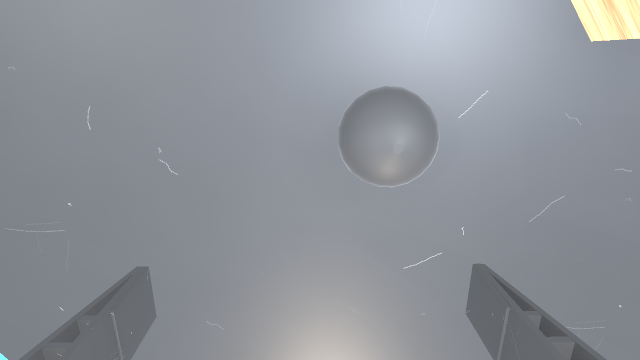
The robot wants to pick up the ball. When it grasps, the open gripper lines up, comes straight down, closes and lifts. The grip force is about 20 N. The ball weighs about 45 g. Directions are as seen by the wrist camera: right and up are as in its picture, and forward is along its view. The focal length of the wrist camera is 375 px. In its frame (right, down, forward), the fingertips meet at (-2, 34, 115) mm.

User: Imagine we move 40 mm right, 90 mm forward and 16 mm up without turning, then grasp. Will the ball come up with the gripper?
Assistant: No
